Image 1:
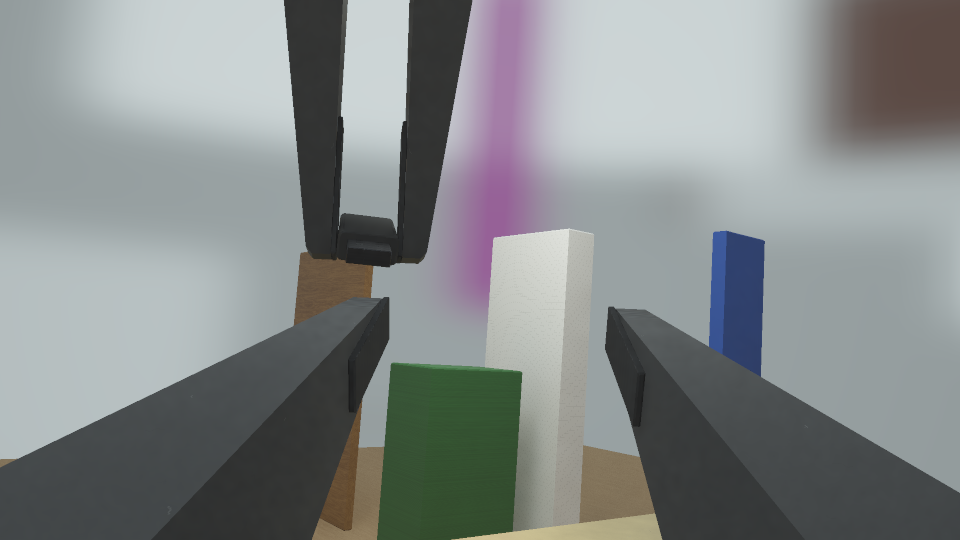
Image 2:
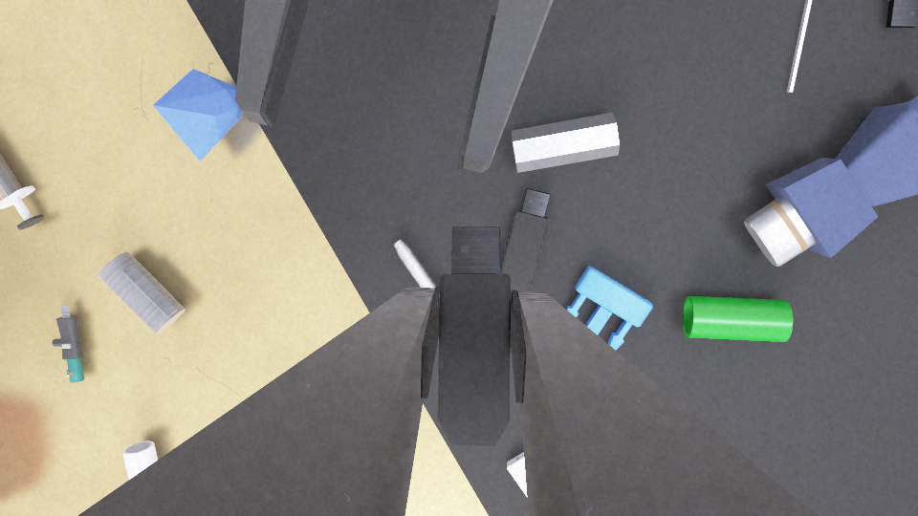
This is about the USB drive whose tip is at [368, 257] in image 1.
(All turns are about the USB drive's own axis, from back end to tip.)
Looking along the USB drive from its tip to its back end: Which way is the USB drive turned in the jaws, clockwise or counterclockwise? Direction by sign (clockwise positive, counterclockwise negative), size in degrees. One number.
4
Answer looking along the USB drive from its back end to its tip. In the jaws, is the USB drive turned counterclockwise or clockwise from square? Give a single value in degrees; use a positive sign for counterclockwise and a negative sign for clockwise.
4
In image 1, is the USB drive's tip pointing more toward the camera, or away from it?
toward
